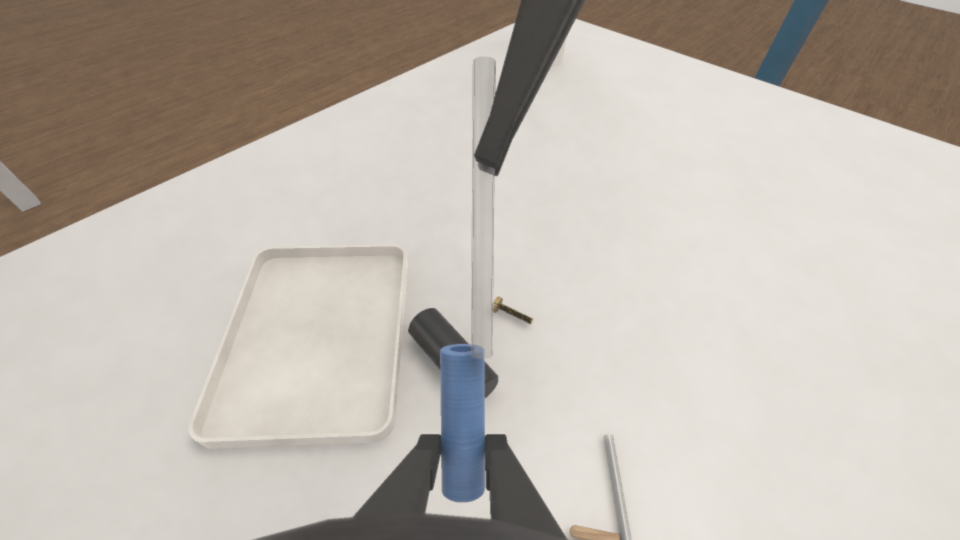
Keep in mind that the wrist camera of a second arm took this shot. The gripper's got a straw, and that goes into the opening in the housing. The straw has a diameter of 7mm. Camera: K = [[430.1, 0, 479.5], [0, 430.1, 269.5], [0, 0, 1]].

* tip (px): [481, 355]
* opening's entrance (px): [462, 348]
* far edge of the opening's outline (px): [462, 345]
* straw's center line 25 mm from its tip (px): [482, 277]
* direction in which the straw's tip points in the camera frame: [-0.01, 1.00, 0.08]
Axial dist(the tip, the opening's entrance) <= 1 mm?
yes
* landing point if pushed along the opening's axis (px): [481, 356]
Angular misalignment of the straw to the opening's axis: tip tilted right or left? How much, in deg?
1° left
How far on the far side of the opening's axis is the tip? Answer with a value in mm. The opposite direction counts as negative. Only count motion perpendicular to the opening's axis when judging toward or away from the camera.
-10
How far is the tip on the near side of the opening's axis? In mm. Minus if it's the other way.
10
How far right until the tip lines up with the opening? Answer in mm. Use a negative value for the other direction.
-6
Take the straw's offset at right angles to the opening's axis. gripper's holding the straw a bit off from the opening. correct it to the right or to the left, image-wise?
to the left
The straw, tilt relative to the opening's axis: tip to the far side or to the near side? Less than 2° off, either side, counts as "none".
none
